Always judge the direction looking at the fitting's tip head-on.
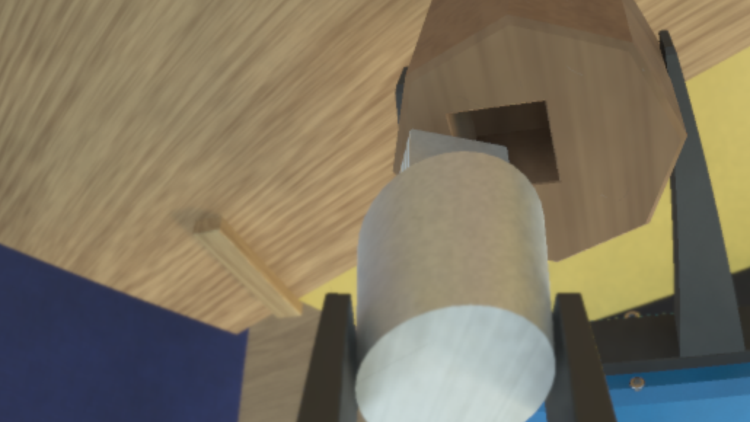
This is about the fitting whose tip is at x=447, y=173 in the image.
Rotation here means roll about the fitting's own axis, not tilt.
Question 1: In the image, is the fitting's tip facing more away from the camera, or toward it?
away
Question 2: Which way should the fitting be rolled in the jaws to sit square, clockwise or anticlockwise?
clockwise
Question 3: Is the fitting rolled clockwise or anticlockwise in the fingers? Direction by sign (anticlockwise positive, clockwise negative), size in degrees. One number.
13
